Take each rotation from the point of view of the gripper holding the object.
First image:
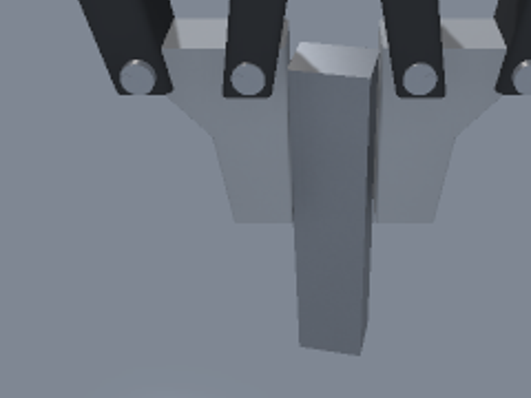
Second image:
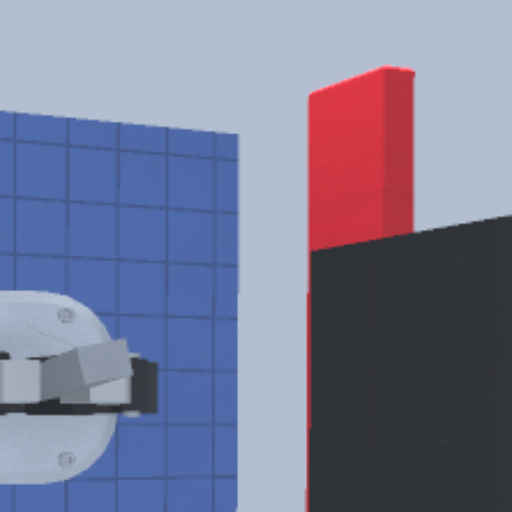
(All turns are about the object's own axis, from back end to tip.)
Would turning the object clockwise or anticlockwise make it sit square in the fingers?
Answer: anticlockwise
